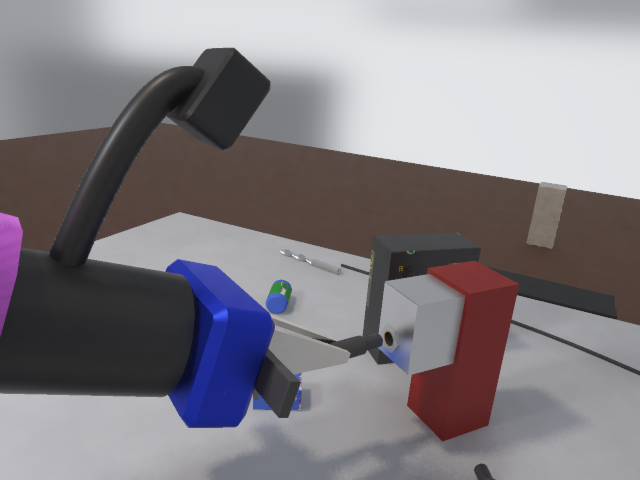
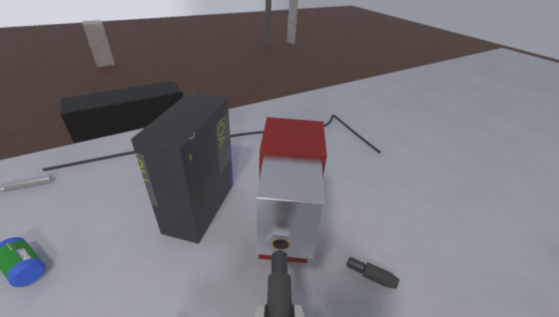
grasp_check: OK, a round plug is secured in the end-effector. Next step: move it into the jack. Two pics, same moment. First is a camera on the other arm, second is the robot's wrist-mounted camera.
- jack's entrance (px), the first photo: (388, 338)
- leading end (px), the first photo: (379, 339)
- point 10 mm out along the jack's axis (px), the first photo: (375, 341)
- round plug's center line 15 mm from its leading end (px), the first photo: (359, 345)
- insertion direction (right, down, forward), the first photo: [0.89, -0.10, 0.45]
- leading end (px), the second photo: (279, 253)
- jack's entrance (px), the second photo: (280, 244)
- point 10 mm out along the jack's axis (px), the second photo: (279, 260)
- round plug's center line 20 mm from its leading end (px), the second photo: (279, 290)
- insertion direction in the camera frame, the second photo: [0.07, -0.60, 0.80]
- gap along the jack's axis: 6.3 mm
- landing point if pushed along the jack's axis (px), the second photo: (280, 243)
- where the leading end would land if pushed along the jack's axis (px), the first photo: (388, 337)

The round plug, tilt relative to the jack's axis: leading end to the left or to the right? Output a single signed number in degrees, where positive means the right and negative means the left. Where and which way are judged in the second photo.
-4

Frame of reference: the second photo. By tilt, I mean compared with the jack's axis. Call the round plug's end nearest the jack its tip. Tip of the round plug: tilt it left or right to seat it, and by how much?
Right by 4°
